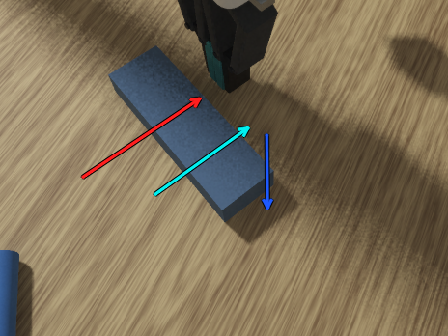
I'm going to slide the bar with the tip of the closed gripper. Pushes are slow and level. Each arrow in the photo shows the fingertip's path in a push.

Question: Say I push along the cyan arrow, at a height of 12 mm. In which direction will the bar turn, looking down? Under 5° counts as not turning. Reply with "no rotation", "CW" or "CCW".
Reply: CCW
